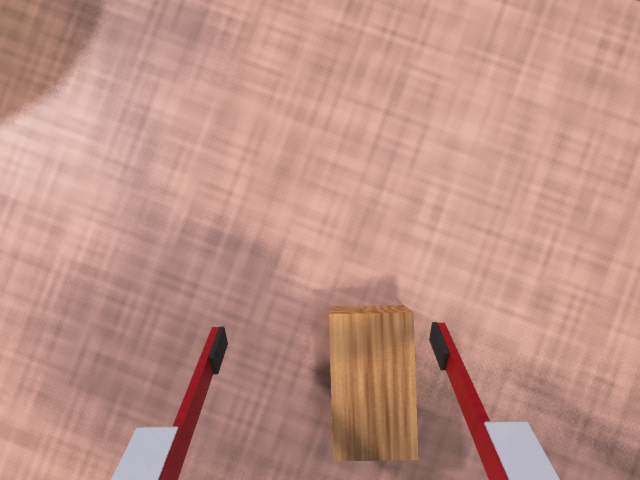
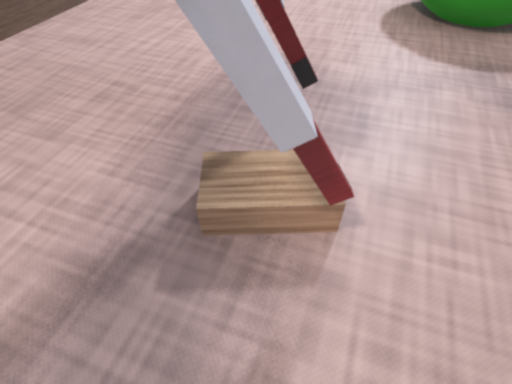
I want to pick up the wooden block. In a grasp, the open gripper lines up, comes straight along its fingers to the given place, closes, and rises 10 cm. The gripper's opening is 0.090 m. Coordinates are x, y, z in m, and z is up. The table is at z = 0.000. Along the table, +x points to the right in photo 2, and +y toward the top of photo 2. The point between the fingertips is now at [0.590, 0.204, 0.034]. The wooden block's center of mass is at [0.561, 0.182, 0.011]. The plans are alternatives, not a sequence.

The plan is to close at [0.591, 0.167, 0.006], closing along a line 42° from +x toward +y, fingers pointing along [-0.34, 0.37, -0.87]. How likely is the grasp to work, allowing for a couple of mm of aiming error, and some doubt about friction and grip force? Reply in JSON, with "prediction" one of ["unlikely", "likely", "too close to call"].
{"prediction": "unlikely"}

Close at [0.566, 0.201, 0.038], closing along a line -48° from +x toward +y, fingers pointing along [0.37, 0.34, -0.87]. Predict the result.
The fingers miss it, and close on air.

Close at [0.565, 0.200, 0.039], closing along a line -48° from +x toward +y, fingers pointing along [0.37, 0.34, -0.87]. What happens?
The fingers miss it, and close on air.

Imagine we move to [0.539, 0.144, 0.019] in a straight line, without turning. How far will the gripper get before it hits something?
About 0.063 m

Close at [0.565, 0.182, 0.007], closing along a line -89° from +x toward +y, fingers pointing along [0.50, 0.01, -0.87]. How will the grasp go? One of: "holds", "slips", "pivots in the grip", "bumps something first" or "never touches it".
holds

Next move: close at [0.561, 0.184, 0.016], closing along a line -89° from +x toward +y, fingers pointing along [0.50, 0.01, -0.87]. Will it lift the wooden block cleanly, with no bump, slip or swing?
Yes
